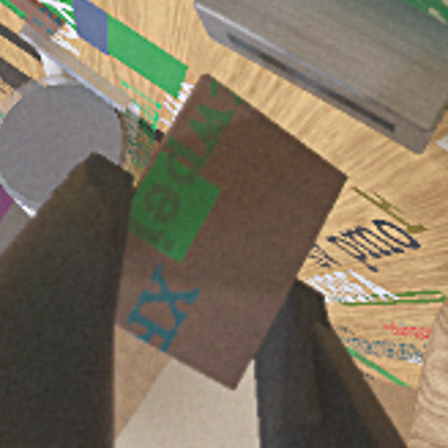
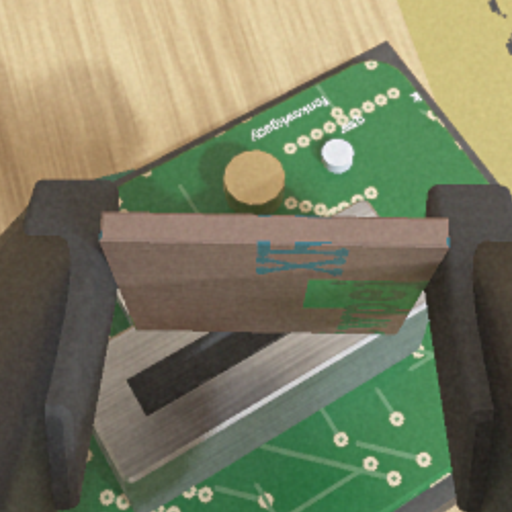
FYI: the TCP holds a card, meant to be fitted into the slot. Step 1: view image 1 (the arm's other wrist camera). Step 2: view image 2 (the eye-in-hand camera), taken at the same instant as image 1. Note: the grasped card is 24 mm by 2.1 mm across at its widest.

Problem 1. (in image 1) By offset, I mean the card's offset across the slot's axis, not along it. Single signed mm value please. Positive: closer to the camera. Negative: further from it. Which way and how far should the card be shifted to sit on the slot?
-2.4
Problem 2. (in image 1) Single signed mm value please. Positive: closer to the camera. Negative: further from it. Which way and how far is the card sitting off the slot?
2.4
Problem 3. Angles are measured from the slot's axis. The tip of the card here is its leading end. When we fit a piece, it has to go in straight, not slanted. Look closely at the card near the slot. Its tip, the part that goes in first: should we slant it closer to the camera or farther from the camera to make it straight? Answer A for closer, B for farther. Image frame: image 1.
A
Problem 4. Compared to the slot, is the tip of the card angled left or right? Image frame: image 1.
Left.
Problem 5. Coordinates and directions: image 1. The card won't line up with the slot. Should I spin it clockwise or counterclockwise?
Spin it 32° counterclockwise.
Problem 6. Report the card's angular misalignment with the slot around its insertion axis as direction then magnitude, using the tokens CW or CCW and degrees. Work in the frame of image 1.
CW 32
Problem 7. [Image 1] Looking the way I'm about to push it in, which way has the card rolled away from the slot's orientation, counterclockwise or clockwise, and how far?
Clockwise, 32°.
